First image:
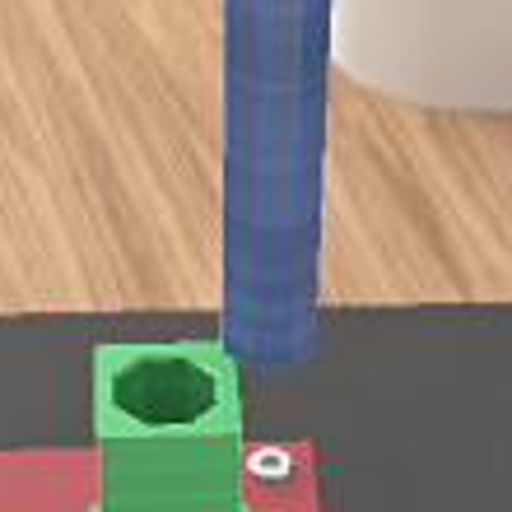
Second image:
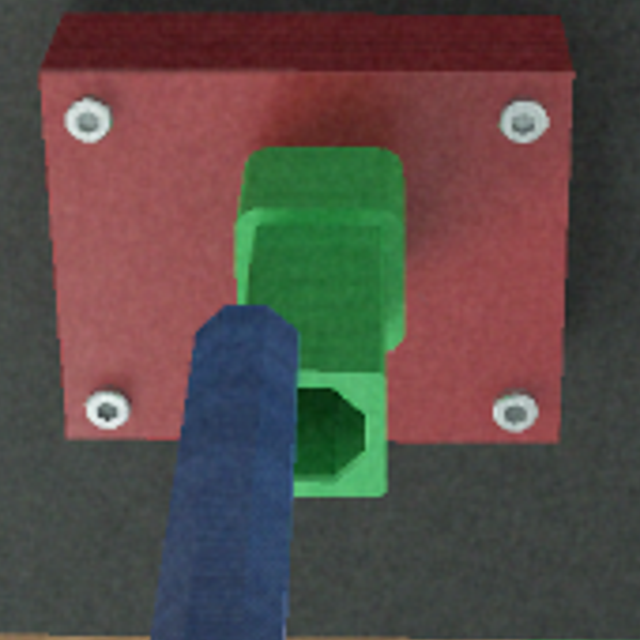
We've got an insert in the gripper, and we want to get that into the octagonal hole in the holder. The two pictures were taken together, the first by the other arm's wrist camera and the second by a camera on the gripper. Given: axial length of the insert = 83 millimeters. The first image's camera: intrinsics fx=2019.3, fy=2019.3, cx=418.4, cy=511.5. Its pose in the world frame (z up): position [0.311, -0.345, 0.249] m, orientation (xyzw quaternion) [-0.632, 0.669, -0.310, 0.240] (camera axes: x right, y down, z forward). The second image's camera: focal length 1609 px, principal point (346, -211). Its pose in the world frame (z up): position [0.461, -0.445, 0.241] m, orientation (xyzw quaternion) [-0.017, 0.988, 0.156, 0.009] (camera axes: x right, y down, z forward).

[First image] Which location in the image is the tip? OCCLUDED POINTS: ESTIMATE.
(267, 339)

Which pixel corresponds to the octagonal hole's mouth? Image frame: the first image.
(166, 388)

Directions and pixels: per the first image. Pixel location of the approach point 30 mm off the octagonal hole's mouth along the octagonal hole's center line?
(161, 131)

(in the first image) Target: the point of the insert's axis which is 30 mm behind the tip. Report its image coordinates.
(274, 87)

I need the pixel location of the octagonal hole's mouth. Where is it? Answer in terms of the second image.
(310, 435)

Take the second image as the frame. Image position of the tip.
(247, 349)

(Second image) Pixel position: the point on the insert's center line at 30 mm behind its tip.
(221, 614)

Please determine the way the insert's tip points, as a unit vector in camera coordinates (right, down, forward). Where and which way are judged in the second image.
[0.00, -0.31, 0.95]

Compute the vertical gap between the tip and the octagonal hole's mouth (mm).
1 mm

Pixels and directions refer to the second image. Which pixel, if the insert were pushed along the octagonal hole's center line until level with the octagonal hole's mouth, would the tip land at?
(248, 339)

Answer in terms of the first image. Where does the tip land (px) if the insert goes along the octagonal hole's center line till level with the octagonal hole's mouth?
(267, 350)

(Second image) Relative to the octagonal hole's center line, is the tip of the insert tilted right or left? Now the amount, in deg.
left, 1°

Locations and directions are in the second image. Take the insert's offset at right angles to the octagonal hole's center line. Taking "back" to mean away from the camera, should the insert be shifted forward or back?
back

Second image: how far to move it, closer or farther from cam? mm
farther, 10 mm

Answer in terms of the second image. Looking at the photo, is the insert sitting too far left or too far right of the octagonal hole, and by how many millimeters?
Too far left, 6 mm

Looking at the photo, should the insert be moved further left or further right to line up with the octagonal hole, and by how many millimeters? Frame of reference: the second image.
Further right, 6 mm

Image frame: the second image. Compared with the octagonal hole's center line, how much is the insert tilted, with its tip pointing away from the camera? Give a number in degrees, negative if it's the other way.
0

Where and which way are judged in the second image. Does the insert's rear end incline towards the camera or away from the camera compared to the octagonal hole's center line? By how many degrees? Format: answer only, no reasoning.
0°

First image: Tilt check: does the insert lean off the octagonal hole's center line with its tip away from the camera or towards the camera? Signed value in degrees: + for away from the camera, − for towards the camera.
+1

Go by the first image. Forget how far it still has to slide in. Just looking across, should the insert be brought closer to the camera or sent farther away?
closer
